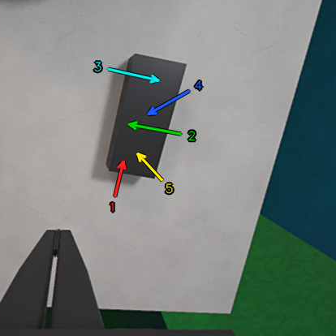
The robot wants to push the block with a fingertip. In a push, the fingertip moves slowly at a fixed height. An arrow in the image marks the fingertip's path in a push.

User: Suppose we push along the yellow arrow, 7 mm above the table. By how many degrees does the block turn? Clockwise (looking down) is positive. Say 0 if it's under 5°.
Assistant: 16
